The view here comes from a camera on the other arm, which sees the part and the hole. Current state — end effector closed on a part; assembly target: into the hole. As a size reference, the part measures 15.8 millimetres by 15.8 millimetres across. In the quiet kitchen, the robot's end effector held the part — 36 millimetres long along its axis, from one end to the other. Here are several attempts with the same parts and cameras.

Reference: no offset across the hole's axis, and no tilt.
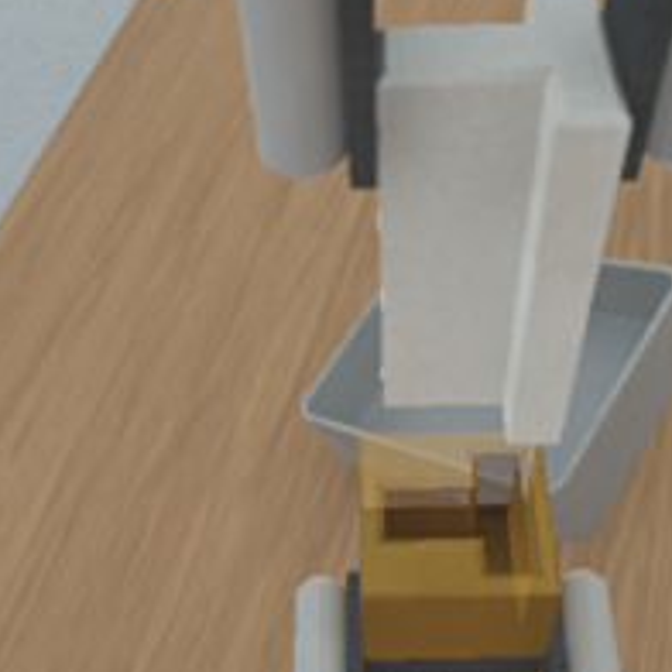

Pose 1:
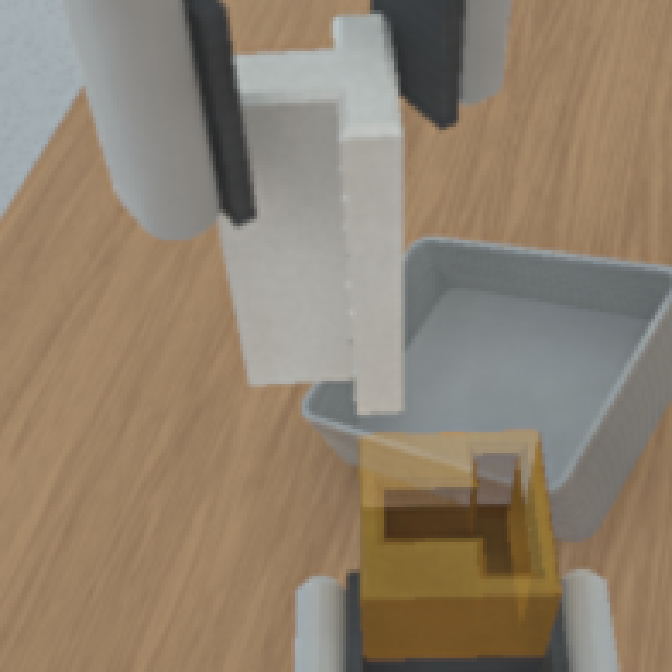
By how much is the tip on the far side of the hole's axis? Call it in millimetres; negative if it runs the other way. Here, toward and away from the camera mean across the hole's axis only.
9

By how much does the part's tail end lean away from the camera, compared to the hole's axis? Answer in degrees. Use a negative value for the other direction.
0

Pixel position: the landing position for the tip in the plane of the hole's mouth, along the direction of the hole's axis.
(331,442)

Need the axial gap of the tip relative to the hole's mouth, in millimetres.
15 mm

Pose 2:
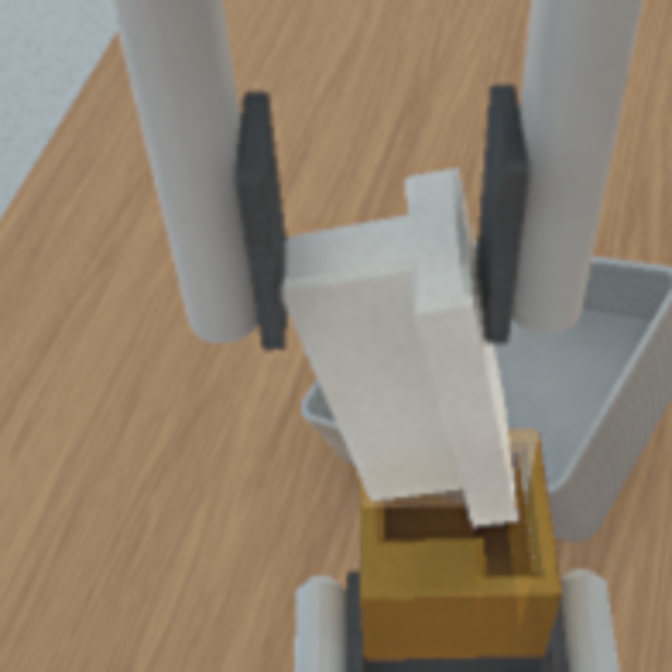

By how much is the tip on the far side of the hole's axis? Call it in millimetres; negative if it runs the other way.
2

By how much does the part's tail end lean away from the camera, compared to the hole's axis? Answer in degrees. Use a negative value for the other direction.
-2

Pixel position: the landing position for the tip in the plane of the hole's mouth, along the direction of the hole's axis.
(439,493)

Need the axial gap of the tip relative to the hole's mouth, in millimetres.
5 mm

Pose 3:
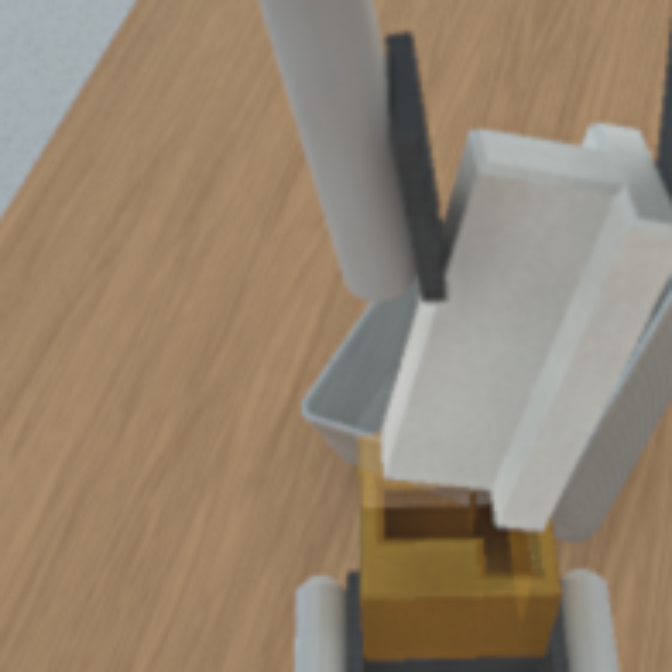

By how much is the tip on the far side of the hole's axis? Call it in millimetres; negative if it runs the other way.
-3

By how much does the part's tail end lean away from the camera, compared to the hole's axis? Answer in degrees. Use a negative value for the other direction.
11

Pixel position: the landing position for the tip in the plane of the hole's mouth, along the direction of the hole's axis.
(451,527)

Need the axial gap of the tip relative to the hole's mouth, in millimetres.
12 mm
